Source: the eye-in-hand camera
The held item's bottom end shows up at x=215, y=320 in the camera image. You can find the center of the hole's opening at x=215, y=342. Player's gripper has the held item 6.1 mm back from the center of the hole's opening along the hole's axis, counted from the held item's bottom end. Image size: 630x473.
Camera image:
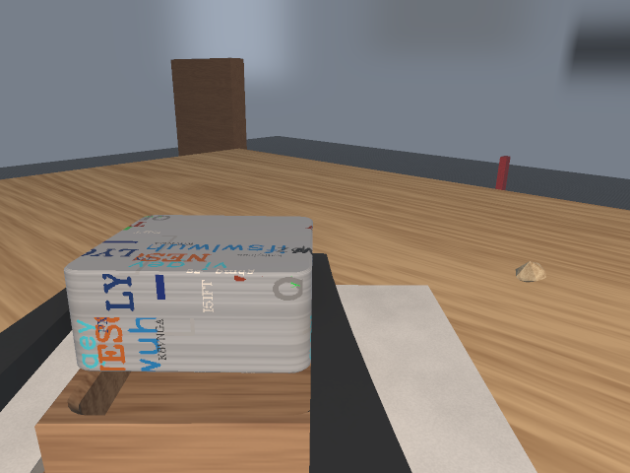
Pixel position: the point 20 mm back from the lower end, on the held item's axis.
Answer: x=212, y=253

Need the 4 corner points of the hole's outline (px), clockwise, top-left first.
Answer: x=149, y=297, x=312, y=298, x=314, y=409, x=68, y=409

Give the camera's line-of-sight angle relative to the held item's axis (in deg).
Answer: 65°

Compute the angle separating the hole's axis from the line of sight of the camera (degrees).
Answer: 58°

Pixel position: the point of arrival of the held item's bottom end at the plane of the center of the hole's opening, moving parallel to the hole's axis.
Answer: x=216, y=338

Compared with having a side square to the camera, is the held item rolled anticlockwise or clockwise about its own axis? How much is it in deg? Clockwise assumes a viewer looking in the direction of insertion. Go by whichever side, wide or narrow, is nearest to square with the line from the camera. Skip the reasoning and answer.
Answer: Clockwise, 13°

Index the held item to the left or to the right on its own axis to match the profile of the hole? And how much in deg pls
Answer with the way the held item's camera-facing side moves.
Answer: Right, 1°

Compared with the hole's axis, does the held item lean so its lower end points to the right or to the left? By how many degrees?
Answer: Left, 1°

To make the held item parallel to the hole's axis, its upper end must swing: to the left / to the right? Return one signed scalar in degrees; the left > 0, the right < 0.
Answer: 1

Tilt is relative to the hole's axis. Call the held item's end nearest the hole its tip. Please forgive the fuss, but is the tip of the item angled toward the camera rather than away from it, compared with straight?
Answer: Yes

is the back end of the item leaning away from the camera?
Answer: yes

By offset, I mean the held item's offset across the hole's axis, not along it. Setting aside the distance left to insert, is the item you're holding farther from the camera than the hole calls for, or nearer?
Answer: Farther

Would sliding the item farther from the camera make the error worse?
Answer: Yes
